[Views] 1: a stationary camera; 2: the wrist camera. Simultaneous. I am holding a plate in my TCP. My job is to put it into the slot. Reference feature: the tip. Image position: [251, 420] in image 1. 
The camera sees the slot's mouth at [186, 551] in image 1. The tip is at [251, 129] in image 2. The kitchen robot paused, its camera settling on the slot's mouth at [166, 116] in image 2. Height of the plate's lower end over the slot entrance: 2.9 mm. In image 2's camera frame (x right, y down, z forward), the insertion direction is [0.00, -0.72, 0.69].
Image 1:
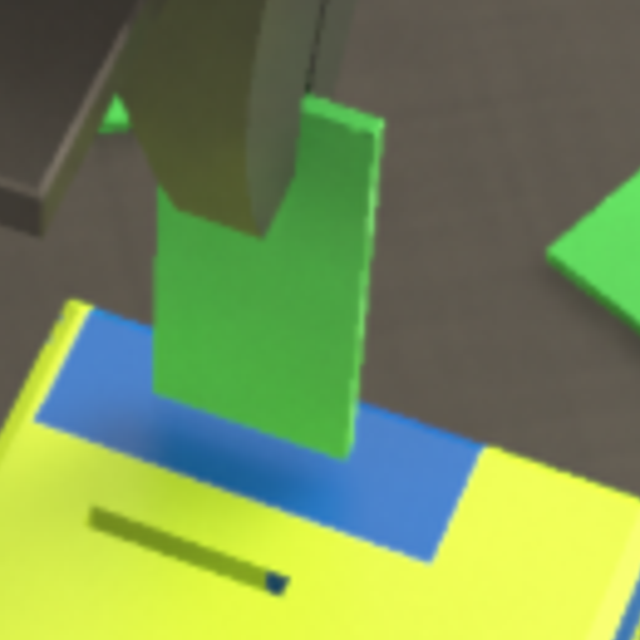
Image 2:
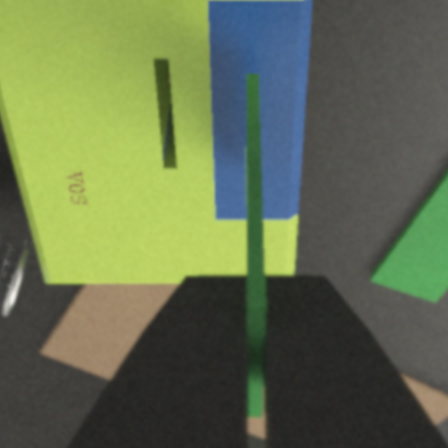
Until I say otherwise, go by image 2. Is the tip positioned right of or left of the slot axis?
Right
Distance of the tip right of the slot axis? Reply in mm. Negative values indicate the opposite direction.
15.1
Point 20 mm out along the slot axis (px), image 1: [191, 440]
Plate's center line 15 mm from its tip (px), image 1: [257, 335]
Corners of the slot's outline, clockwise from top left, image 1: [92, 504], [291, 577], [282, 598], [82, 525]
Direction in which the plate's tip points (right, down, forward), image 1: [0.05, 0.61, 0.79]
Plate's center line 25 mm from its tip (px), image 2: [253, 217]
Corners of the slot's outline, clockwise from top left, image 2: [153, 58], [168, 58], [177, 168], [163, 168]
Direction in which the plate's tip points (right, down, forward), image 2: [0.00, -0.72, 0.69]
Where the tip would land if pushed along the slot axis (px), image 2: [251, 121]
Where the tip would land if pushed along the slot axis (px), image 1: [250, 436]
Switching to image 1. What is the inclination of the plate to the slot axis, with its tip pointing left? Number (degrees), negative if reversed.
0
